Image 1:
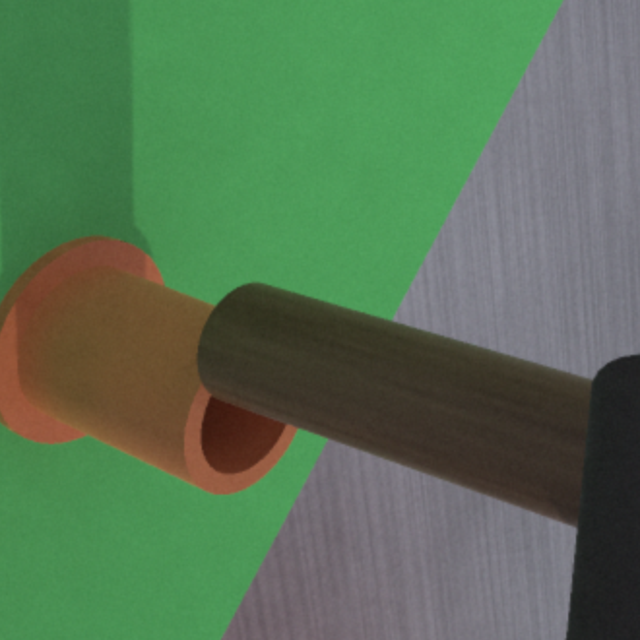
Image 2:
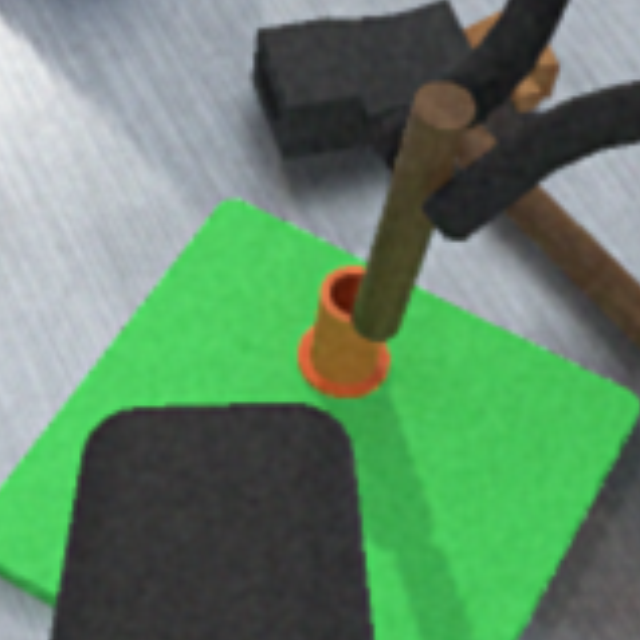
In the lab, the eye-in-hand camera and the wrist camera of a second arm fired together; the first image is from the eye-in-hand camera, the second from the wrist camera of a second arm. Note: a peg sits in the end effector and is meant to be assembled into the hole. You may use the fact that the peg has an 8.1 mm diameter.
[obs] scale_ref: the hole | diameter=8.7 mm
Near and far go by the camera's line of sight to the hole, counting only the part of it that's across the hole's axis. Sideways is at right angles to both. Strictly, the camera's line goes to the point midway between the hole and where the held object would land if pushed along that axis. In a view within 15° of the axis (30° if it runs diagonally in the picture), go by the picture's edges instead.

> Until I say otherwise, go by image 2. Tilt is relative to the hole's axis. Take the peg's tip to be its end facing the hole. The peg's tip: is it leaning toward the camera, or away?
away
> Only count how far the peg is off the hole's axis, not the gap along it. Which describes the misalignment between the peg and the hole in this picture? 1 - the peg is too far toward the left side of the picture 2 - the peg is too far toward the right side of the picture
2
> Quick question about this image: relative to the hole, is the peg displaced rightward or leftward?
It's displaced rightward.
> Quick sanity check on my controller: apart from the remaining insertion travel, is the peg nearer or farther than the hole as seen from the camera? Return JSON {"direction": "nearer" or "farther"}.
{"direction": "nearer"}
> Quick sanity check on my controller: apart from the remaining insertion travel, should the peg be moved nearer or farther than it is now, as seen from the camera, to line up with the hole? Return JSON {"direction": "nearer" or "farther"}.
{"direction": "farther"}
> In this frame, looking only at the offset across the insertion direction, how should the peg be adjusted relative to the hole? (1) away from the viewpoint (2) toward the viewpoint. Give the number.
1
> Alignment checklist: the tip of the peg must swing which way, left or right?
right
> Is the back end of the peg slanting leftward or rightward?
It slants rightward.
